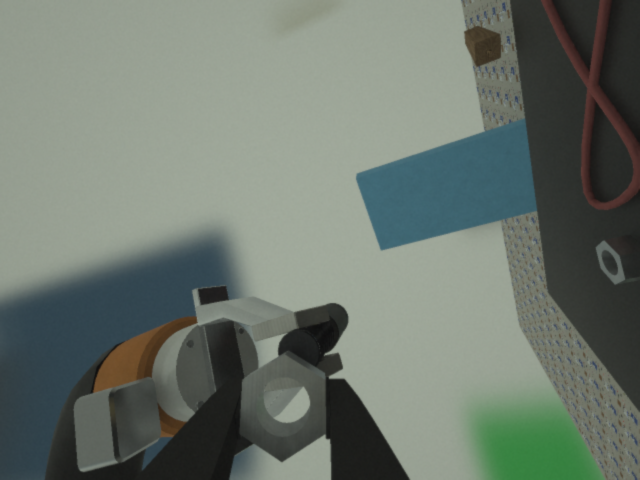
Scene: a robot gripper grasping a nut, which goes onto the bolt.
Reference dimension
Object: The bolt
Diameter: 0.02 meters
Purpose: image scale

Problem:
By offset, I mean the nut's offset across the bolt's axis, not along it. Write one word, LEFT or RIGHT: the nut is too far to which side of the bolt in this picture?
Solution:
LEFT
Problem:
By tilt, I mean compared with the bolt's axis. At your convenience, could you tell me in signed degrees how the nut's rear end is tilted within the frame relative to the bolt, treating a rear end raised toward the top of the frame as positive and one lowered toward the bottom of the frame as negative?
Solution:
+7°
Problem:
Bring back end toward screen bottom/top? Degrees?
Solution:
Toward screen bottom, 7°
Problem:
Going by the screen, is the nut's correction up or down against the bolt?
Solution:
The correction is up on the screen.
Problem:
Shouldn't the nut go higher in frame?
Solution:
Yes
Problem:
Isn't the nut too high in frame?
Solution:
No
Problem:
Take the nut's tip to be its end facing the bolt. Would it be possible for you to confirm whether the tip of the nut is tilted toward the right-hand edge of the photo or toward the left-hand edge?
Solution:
It is tilted toward the left-hand edge.
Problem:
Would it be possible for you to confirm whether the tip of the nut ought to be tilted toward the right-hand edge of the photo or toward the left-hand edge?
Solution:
It ought to be tilted toward the right-hand edge.
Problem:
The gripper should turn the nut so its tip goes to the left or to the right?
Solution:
So the tip goes to the right.
